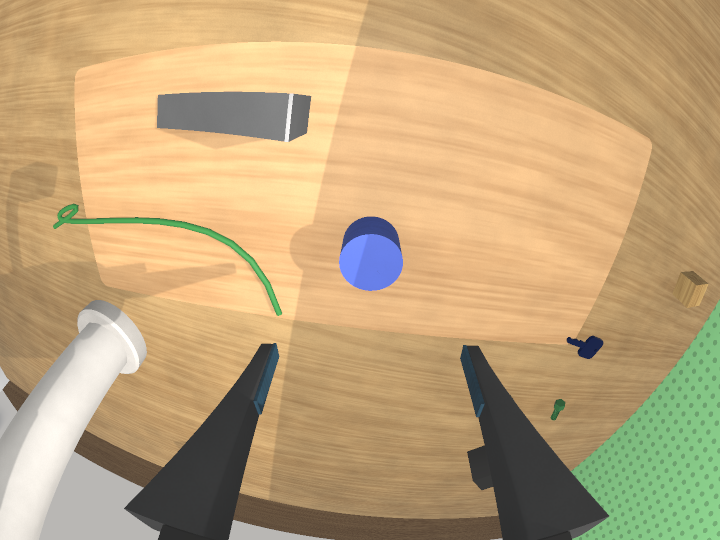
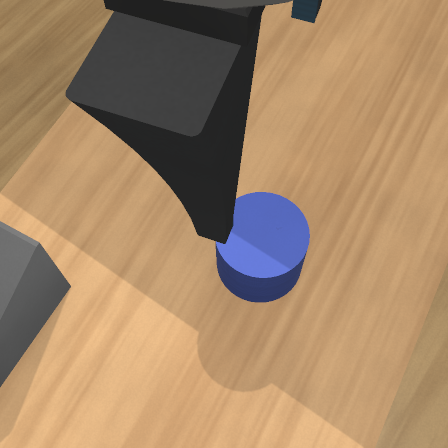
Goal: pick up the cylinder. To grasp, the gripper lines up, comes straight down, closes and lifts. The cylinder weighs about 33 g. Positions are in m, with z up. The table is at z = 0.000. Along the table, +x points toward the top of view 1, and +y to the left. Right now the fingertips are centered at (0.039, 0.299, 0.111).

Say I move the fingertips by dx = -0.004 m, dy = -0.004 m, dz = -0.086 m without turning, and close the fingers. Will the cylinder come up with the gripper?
Yes
